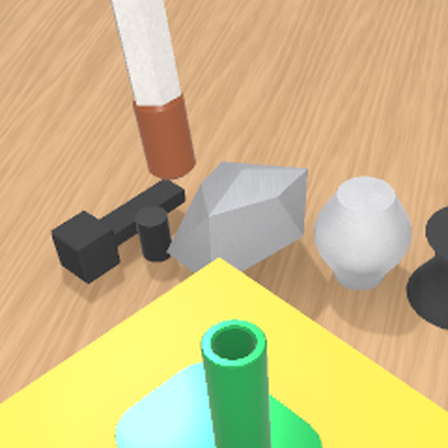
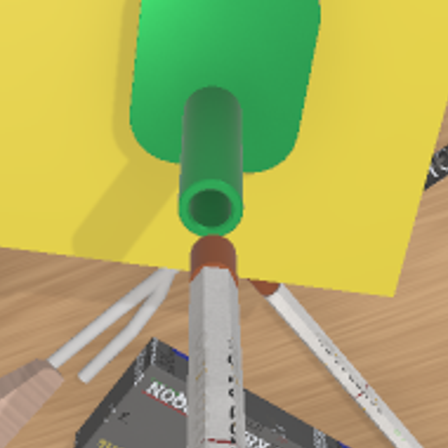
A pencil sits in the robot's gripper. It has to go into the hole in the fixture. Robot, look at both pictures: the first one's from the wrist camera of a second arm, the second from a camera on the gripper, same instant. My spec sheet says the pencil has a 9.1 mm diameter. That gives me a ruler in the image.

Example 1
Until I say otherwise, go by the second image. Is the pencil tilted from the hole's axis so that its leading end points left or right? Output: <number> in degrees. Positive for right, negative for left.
-1
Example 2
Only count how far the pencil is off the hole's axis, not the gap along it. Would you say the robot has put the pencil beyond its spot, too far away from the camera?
No
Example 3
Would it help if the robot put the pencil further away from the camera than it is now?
Yes
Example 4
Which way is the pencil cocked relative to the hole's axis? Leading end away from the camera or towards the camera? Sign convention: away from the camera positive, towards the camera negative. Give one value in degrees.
6
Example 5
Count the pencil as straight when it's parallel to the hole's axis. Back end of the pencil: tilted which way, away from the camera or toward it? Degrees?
Toward the camera, 6°
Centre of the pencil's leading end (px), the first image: [173, 169]
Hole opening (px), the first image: [233, 342]
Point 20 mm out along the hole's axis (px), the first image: [227, 275]
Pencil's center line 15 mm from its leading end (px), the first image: [156, 91]
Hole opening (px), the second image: [210, 210]
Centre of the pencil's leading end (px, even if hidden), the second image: [213, 253]
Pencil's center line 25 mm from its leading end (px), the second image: [214, 312]
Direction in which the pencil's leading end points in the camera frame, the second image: [-0.02, -0.57, 0.82]
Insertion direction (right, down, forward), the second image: [-0.01, -0.65, 0.76]
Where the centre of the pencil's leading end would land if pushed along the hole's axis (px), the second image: [214, 161]
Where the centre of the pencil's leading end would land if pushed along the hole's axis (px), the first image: [194, 317]
